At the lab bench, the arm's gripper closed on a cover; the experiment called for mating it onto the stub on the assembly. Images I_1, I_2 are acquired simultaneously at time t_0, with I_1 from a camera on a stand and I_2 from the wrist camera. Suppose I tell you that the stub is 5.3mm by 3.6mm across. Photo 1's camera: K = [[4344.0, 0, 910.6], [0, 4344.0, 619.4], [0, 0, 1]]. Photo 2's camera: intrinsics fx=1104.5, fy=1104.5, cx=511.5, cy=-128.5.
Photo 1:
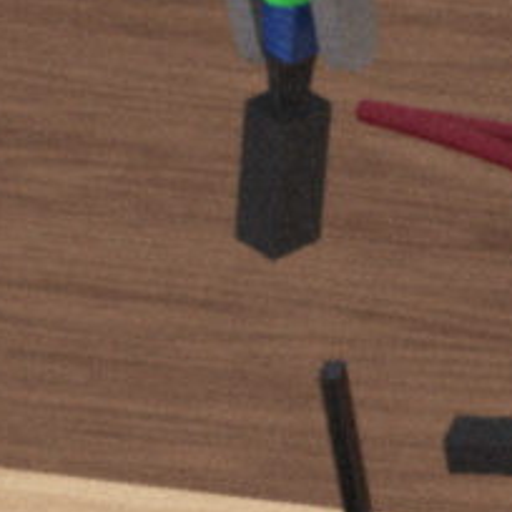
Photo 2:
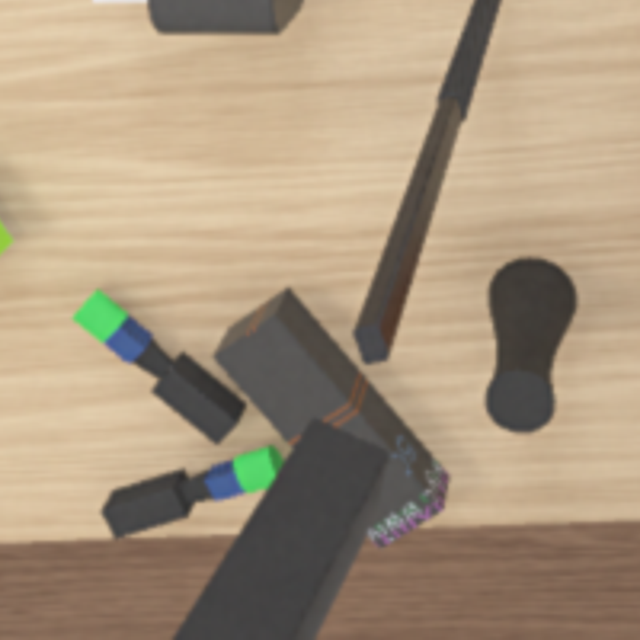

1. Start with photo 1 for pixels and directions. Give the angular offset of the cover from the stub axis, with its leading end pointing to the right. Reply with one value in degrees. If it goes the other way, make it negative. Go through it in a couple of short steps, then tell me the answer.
Leading end at (277, 239)
30 mm back along its center line: (291, 69)
If it were straight, that would be at (245, 67)
The difference has a component of 44.8 px to the right
At about 6.74 px/mm, that's 44.8 / 6.74 = 6.6 mm
Its back end leans asin(6.6 / 30) = 13° that way, so its leading end points to the left
Answer: -13

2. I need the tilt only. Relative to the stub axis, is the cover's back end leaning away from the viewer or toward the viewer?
Toward

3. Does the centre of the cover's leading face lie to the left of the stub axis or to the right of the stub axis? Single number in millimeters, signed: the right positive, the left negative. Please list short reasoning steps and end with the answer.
Leading end at (277, 239), stub at (331, 369)
Gap along the axis ≈ 25.7 mm
Pushed straight on, it lands at (303, 379)
Its miss has a component of 29.6 px to the left
Scale that way ≈ 6.41 px/mm
Offset = 29.6 / 6.41 = 4.6 mm
Answer: -4.6

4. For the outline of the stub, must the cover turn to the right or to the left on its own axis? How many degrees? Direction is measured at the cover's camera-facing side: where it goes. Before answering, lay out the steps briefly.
Across its leading end, its midline runs from (256, 227) to (297, 251)
Matched to the stub, that would run from (249, 233) to (305, 245)
So it's rolled about 30° to the left
Answer: Right, 30°

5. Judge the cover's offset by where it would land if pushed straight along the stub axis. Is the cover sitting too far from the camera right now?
No

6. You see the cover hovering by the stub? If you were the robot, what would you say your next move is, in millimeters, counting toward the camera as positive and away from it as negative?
-1.6 mm

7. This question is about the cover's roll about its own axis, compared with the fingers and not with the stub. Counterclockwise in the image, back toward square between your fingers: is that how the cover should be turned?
Yes

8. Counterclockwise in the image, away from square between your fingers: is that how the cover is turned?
No
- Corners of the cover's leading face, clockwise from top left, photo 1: (232, 238), (281, 215), (322, 240), (273, 263)
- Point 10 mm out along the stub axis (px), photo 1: (322, 315)
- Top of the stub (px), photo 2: (371, 344)
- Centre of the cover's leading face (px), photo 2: (343, 469)
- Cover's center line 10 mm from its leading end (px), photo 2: (296, 553)
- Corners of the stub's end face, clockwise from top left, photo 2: (351, 329), (377, 323), (390, 360), (364, 365)
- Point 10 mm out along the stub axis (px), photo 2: (352, 398)
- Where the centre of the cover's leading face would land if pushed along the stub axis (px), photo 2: (392, 317)
